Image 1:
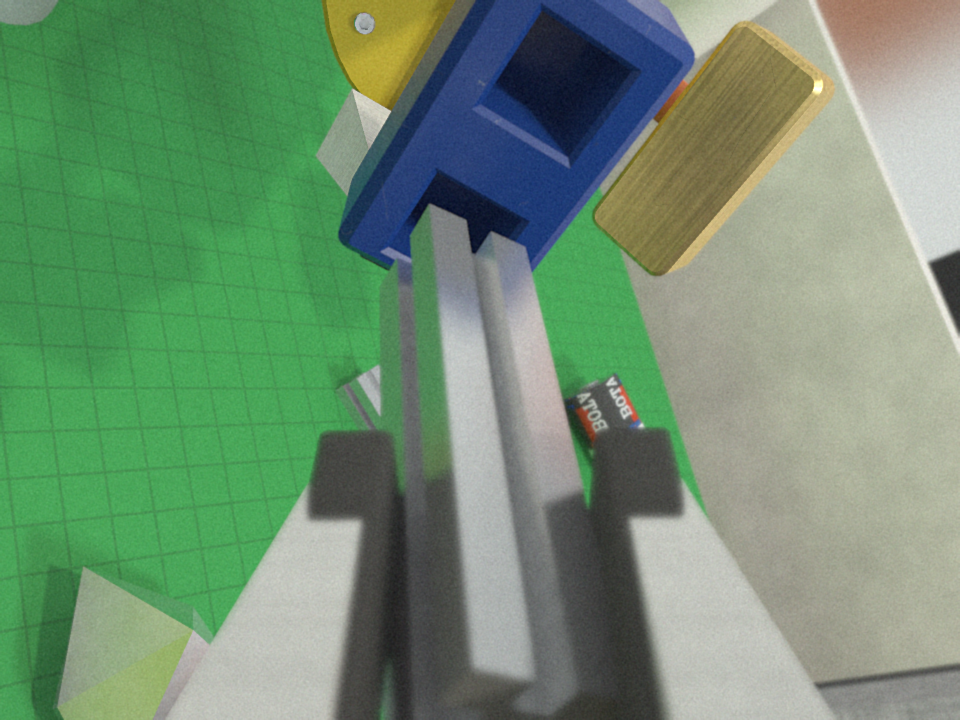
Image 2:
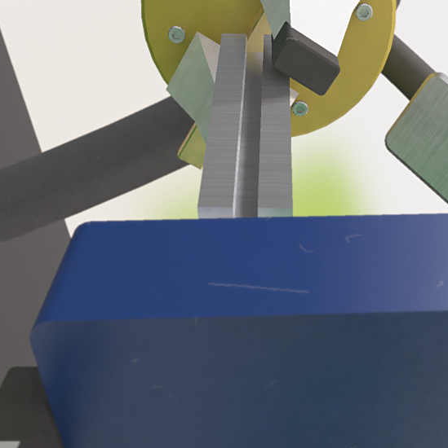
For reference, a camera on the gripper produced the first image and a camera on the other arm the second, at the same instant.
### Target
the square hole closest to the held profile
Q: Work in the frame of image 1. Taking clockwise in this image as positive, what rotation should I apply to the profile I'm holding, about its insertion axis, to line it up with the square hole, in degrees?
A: +2°

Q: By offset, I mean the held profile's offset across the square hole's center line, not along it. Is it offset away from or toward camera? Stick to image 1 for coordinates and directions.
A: Toward

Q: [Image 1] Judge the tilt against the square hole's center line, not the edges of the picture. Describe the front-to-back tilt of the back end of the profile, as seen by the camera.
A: Leaning away from the camera

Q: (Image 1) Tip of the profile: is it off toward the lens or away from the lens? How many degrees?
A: Toward the lens, 3°

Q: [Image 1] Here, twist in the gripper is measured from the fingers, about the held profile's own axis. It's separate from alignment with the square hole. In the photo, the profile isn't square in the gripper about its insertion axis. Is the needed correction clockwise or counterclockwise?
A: Counterclockwise

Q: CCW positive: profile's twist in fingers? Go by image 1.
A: -31°

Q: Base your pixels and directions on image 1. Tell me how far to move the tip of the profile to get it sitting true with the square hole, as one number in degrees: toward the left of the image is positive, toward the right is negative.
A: -5°
